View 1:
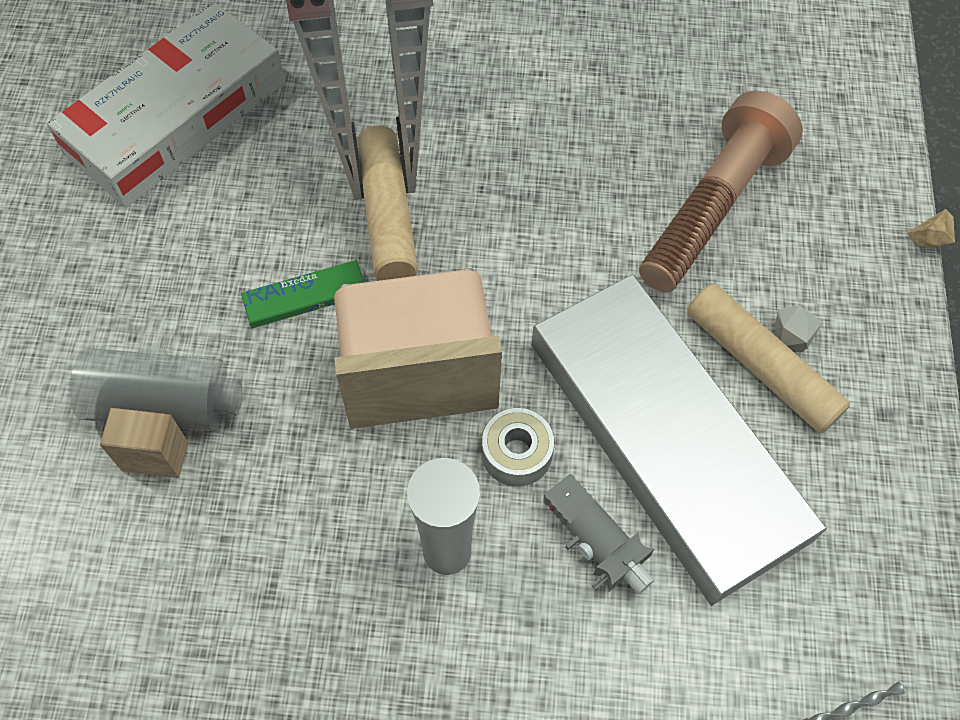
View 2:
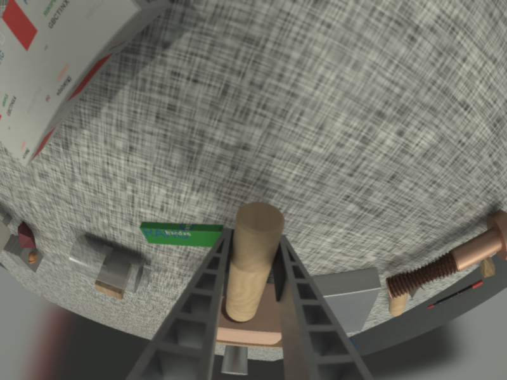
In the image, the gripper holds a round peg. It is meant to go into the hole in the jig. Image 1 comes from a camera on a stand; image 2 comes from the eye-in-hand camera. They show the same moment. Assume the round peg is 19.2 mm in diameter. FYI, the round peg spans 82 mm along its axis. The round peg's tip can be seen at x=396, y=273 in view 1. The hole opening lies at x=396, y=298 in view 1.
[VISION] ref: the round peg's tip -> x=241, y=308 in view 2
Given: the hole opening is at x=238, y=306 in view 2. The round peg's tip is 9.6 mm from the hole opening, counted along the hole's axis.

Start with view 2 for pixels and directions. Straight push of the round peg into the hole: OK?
Not yet. Tilt the round peg's back end 6° toward the viewer, pivoting on its tip. Move the round peg 2.1 mm to the left and 4.6 mm away from the viewer. Then slide it straight in.
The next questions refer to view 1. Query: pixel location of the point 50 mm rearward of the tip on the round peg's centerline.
x=384, y=188
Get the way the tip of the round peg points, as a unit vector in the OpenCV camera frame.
[0.15, 0.83, -0.54]
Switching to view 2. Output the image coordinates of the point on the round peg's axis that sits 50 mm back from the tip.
x=250, y=264
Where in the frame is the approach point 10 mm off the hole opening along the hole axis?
x=239, y=301
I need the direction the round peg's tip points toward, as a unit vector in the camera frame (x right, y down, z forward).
[-0.13, 0.79, 0.60]
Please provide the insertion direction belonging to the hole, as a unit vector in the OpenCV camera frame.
[-0.13, 0.71, 0.69]
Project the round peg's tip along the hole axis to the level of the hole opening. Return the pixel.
x=239, y=313
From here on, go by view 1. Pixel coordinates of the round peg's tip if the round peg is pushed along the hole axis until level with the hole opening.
x=399, y=292
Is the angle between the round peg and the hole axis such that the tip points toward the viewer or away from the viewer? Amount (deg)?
toward, 6°
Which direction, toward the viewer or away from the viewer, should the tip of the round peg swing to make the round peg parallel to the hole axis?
away
